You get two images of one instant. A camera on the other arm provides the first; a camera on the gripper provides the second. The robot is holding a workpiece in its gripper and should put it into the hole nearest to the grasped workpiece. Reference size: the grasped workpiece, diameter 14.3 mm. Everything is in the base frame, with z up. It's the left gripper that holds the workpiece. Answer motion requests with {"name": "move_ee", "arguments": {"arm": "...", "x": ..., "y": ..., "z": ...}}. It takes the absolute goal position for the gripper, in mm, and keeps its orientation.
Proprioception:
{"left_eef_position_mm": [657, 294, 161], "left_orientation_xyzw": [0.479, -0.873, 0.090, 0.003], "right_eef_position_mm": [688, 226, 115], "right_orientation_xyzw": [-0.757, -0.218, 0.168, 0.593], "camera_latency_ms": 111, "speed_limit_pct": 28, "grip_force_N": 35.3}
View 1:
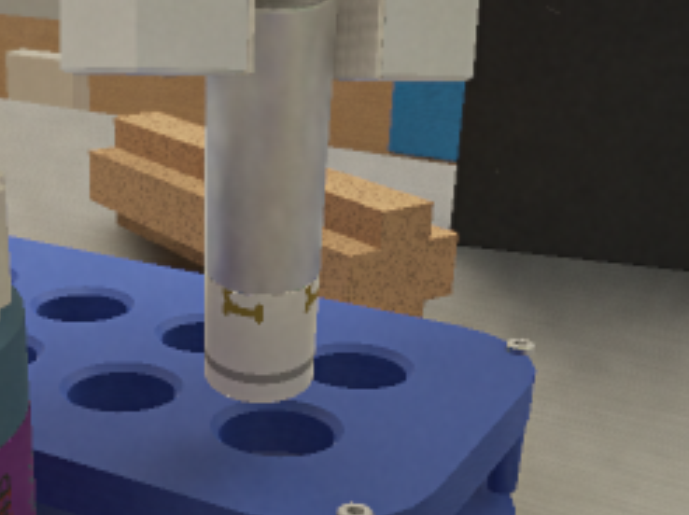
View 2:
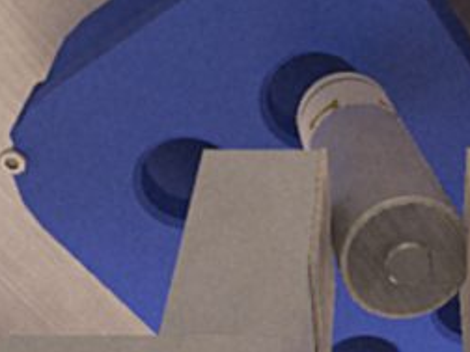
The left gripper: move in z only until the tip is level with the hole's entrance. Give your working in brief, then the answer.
Now at [657, 294, 161]
Move by [0, 0, -9]
x: 657 + 0 = 657
y: 294 + 0 = 294
z: 161 - 9 = 152
=> {"name": "move_ee", "arguments": {"arm": "left", "x": 657, "y": 294, "z": 152}}
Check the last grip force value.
35.3 N
